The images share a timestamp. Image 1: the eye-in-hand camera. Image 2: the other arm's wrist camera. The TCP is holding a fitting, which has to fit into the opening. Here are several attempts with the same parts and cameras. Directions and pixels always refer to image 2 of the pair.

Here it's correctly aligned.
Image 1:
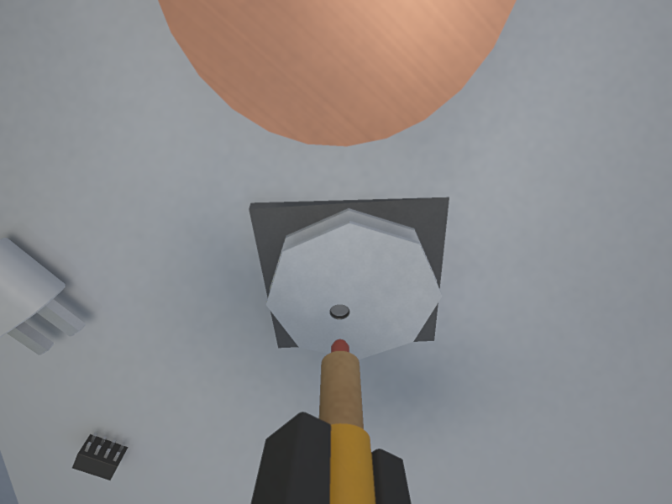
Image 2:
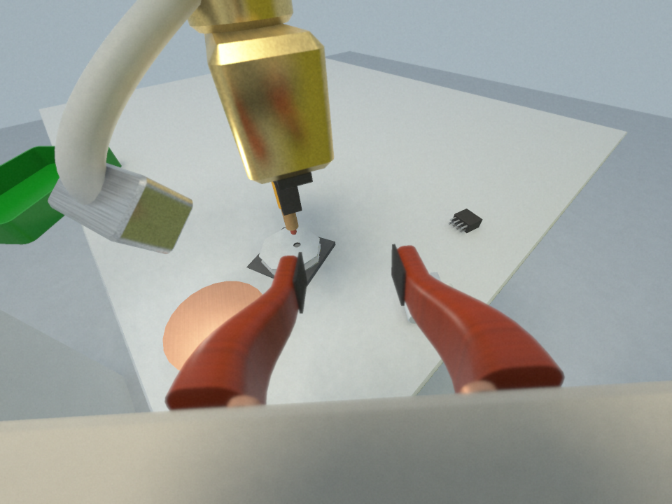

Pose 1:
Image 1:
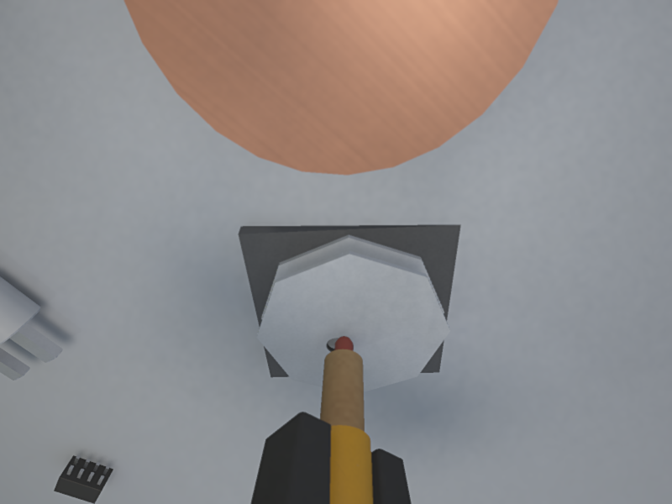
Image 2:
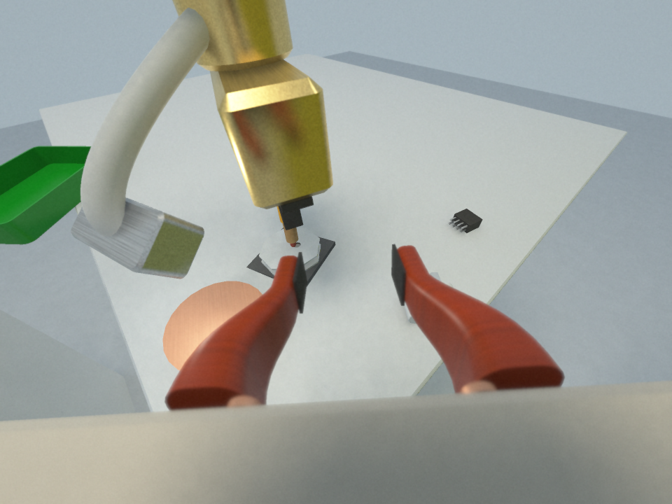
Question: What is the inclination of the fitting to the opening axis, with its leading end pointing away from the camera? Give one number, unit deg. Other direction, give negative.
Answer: 0

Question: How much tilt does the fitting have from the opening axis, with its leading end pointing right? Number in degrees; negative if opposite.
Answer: -3

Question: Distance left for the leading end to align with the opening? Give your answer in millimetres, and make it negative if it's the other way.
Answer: -3.3

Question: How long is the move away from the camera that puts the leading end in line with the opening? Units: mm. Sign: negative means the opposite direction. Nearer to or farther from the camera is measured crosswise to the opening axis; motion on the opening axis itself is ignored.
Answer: 0.4
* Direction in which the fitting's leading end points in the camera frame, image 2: [0.03, 0.71, 0.70]

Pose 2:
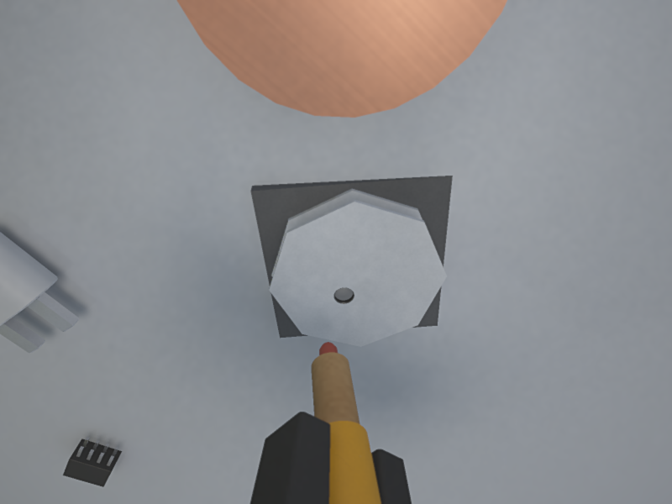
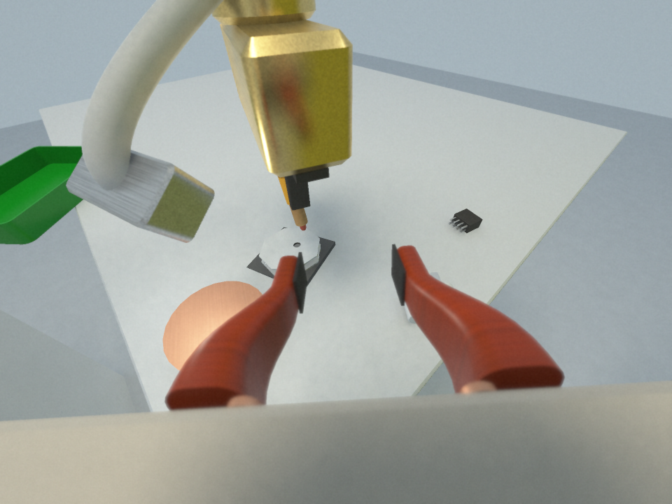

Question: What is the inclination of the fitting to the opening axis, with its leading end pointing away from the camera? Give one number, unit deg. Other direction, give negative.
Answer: -1

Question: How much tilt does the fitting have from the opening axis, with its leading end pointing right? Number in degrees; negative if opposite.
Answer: 4

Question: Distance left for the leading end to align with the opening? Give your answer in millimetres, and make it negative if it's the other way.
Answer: 9.5

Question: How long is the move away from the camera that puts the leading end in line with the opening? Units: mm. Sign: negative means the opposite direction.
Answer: -1.2
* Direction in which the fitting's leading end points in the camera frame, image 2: [0.15, 0.70, 0.70]

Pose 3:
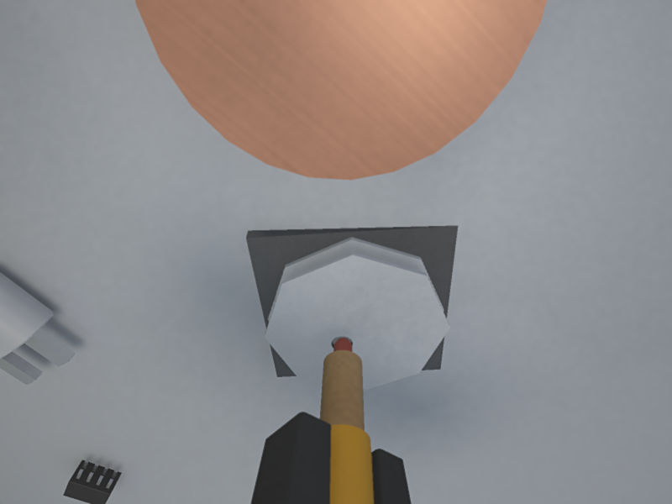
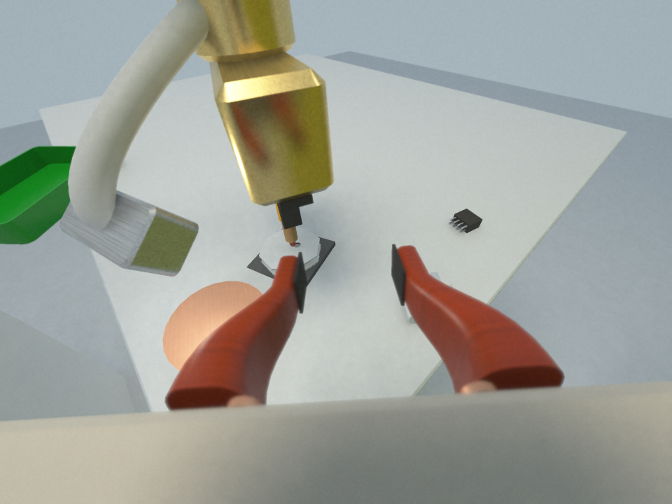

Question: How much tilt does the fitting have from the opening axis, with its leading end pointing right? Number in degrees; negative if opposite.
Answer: -2

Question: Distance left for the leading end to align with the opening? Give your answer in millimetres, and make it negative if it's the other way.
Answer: -3.7

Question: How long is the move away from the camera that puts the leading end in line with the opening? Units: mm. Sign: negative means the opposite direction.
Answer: 3.2
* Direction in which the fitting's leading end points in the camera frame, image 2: [0.04, 0.71, 0.71]

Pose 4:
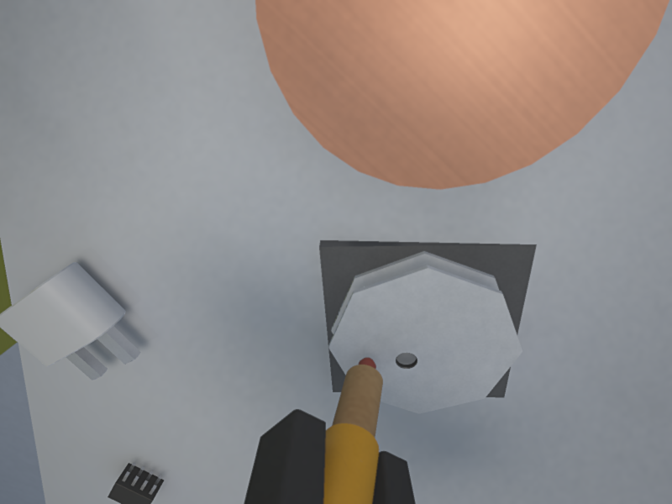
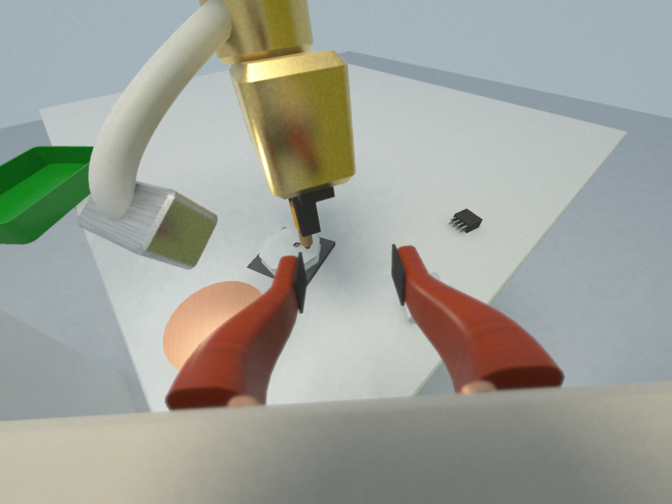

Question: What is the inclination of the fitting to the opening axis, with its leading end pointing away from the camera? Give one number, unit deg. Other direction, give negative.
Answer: 9

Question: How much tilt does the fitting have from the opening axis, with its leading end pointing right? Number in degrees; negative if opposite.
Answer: -1

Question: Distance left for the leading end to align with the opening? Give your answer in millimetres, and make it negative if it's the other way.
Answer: 9.2

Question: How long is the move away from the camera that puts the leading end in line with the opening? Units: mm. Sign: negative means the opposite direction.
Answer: 8.2
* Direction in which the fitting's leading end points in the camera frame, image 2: [0.02, 0.59, 0.80]

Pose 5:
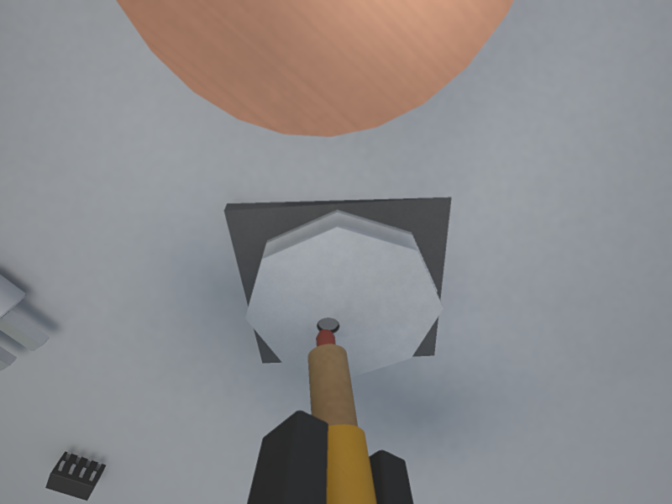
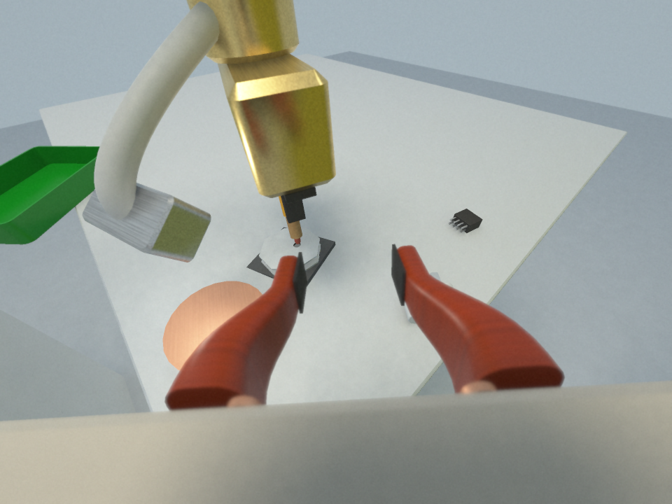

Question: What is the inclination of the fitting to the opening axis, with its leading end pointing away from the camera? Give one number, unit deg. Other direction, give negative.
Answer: -9

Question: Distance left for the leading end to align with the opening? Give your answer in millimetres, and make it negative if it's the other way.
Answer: 1.5

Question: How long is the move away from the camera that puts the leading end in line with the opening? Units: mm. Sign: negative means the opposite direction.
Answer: -0.1
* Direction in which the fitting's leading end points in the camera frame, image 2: [0.11, 0.80, 0.59]
